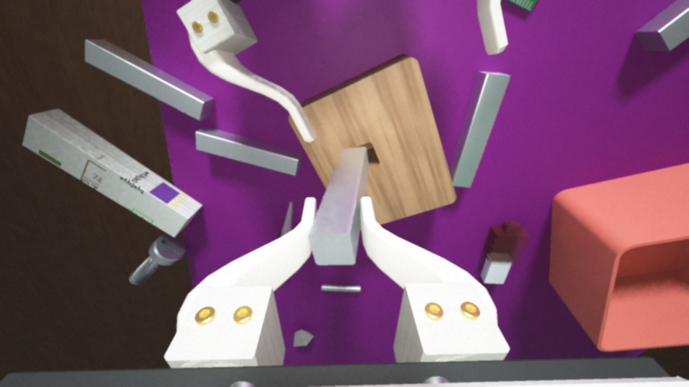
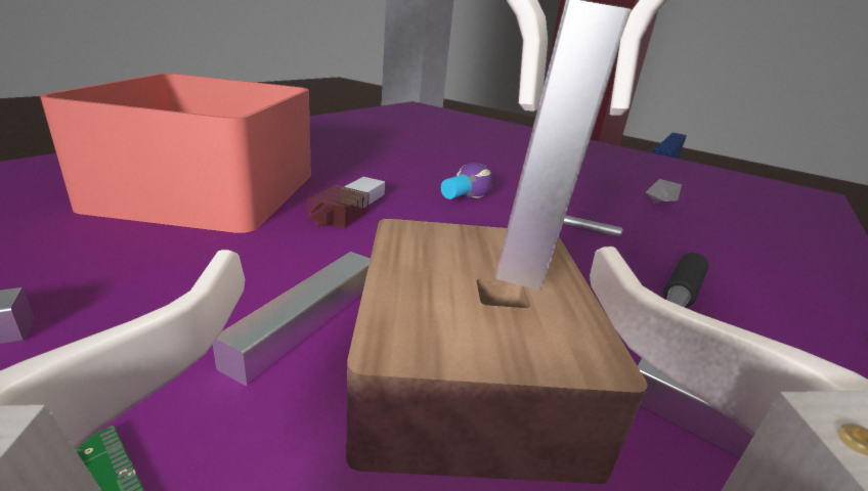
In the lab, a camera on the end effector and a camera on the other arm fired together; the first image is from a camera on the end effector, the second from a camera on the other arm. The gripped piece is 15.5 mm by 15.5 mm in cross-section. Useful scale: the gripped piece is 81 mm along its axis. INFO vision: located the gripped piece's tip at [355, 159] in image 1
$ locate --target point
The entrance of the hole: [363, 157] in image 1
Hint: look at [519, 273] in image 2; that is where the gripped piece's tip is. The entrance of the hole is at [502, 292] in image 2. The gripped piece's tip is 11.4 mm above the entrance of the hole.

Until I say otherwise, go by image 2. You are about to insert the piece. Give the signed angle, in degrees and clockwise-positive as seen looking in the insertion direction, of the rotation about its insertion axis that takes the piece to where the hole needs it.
-15°
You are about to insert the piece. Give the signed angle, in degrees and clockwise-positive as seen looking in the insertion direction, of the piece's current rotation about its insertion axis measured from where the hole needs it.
+15°
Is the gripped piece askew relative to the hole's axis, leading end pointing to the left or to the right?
left
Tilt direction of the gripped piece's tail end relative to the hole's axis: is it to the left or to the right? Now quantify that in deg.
right, 4 degrees
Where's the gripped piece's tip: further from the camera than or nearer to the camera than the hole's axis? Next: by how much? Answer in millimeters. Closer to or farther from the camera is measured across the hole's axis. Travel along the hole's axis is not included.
nearer, 4.2 mm
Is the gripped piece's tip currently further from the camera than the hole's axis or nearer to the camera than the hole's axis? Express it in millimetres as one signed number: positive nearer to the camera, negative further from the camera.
4.2
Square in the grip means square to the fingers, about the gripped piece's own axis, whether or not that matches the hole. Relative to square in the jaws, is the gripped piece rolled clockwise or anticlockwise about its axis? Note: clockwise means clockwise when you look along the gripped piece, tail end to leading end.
anticlockwise
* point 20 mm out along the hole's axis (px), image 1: [363, 170]
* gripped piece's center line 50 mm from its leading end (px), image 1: [344, 203]
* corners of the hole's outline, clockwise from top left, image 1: [346, 151], [371, 141], [380, 164], [356, 172]
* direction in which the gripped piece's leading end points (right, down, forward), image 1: [0.14, -0.52, 0.84]
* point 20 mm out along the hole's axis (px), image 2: [512, 242]
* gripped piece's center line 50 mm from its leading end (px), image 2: [562, 125]
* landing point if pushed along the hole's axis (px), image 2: [513, 301]
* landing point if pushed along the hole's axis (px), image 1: [356, 152]
